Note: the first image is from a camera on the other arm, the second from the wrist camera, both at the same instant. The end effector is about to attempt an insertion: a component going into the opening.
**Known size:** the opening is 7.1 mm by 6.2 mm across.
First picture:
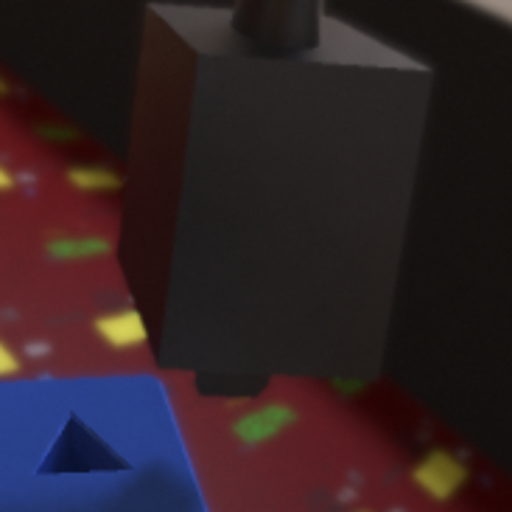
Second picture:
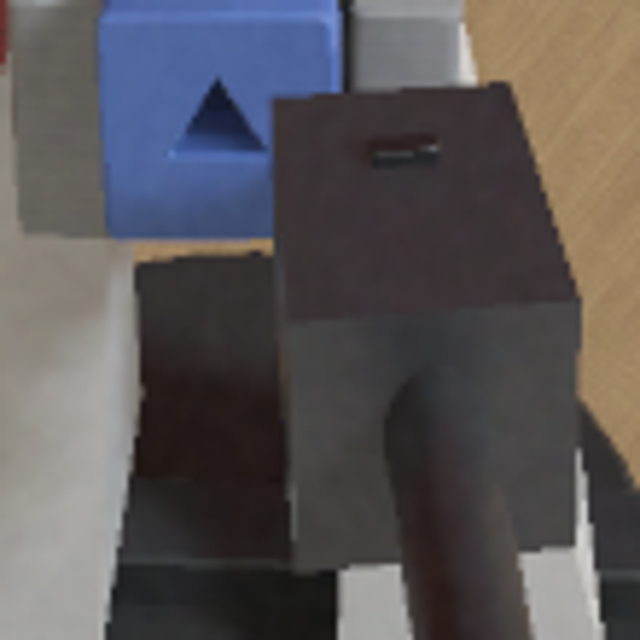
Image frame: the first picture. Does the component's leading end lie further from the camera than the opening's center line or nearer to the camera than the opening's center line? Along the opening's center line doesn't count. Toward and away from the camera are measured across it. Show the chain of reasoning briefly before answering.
The first picture: tip at (222, 386), opening at (77, 450)
The second picture: tip at (381, 142), opening at (218, 131)
Let g be the gap along the axis, d the offset away from the first picture's camera, and s the offset to the right in the first picture
s ≈ 11.0 mm
In the first picture it looks 4.9 mm out along the axis: 0.78 g + 0.63 d - 0.06 s = 4.9
In the second picture it looks -0.9 mm out along the axis: 0.54 g - 0.84 d + 0.04 s = -0.9
Solving: g = 3.8 mm, d = 4.1 mm
Answer: Further

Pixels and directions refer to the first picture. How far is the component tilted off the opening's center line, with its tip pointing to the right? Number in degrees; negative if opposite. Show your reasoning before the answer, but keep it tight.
Tip at (222, 386)
20 mm back along its center line: (257, 145)
If it were straight, that would be at (230, 145)
The difference has a component of 28.4 px to the right
At about 13.88 px/mm, that's 28.4 / 13.88 = 2.0 mm
Its rear end leans asin(2.0 / 20) = 6° that way, so its tip points to the left
Answer: -6

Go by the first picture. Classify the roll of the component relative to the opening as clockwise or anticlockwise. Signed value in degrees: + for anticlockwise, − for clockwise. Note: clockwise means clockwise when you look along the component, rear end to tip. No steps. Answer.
0

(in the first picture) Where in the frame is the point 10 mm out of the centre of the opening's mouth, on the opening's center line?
(77, 332)

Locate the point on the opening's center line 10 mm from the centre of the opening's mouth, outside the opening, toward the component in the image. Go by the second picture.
(204, 217)

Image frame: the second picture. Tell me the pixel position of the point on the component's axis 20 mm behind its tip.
(416, 332)

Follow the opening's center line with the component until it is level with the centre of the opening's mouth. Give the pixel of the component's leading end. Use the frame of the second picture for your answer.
(381, 112)

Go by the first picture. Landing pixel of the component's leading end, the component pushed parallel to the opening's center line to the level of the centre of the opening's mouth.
(221, 429)

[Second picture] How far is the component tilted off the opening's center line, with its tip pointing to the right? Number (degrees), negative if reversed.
-6
